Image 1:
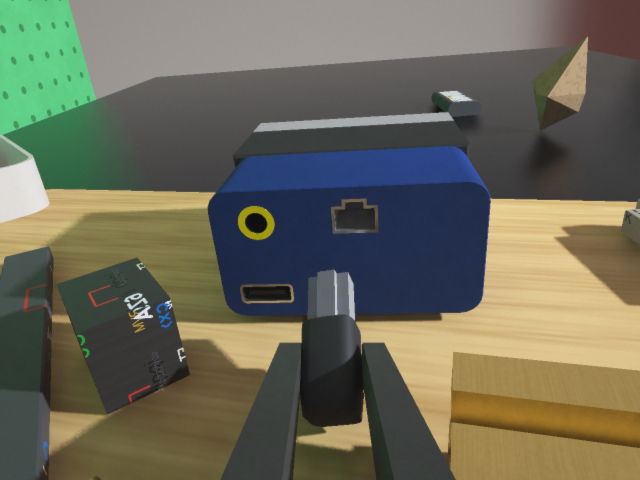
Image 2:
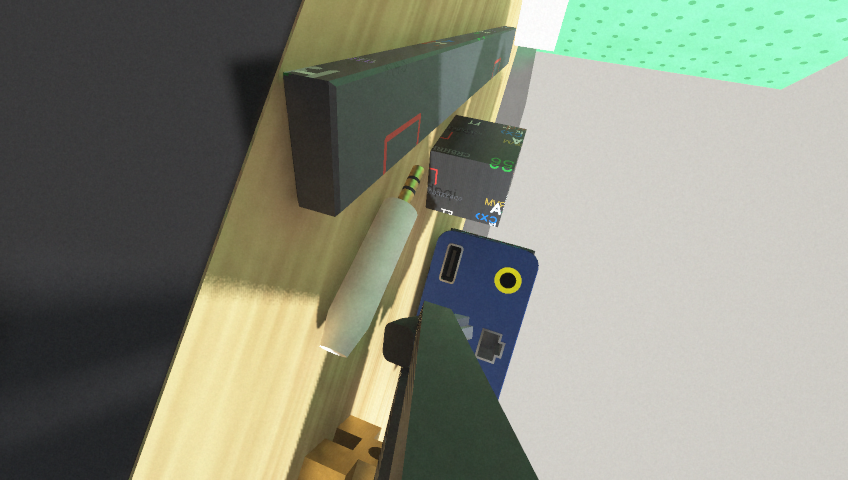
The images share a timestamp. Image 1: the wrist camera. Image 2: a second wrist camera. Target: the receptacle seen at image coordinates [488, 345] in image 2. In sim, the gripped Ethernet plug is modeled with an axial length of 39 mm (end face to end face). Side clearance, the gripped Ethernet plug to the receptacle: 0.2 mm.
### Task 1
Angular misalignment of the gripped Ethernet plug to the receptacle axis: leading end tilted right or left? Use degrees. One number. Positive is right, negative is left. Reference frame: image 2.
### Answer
26

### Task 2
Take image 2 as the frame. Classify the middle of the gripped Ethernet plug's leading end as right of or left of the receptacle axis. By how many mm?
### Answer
13 mm left

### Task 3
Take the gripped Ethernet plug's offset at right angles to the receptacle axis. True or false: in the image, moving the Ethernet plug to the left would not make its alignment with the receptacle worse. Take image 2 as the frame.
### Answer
False

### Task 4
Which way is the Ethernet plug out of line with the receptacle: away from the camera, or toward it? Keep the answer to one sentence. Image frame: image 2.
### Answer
It is out of line toward the camera.

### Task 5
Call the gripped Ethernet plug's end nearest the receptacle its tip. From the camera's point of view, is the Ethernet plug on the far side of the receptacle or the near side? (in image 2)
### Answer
The near side

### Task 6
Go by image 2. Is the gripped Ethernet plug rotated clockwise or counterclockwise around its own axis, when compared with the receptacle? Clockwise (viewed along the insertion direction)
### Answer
counterclockwise
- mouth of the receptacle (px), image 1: [354, 219]
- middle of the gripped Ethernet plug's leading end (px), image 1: [331, 280]
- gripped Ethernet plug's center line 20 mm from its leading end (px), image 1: [331, 344]
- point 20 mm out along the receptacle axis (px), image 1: [352, 250]
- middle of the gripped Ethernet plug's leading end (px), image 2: [461, 329]
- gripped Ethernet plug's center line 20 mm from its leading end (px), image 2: [432, 336]
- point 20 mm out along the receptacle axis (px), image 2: [486, 361]
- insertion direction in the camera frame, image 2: [0.22, -0.03, 0.97]
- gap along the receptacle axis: 14 mm
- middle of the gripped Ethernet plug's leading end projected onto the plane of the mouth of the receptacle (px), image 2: [464, 321]
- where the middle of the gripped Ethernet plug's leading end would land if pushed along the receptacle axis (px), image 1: [334, 257]
